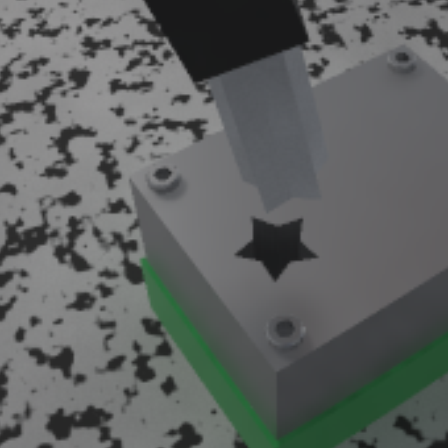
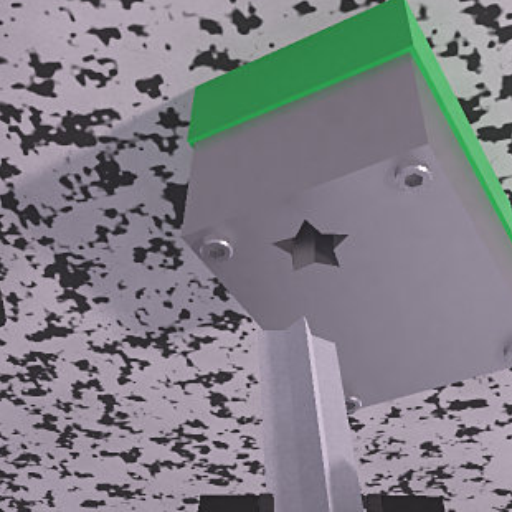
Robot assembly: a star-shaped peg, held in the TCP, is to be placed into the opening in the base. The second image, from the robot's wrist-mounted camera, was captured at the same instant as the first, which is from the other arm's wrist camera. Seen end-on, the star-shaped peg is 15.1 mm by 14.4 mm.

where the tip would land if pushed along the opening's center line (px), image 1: [288, 261]
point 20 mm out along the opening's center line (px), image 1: [275, 177]
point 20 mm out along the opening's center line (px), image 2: [313, 325]
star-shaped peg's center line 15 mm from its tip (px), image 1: [269, 117]
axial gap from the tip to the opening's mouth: 22.9 mm

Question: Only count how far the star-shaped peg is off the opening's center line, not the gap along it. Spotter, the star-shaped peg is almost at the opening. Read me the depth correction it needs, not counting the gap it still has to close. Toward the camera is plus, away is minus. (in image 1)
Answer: -3.7 mm

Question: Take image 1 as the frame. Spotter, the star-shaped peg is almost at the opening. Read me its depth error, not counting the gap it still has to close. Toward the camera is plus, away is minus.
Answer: +3.7 mm

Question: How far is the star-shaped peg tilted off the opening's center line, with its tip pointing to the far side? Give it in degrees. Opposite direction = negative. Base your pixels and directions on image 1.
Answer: -3

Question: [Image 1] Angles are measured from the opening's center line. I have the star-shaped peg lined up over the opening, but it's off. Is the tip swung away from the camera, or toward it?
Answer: Toward the camera.
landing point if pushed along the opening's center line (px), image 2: [292, 253]
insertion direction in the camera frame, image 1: [0.06, 0.60, 0.80]
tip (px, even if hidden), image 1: [289, 182]
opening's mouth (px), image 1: [276, 245]
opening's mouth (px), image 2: [311, 247]

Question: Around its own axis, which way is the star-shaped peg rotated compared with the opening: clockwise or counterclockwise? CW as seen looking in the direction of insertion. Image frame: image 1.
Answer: clockwise

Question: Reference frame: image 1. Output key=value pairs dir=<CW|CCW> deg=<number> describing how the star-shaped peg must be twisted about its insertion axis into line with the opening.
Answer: dir=CCW deg=25
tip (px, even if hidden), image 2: [292, 344]

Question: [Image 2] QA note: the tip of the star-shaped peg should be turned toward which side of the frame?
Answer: Right
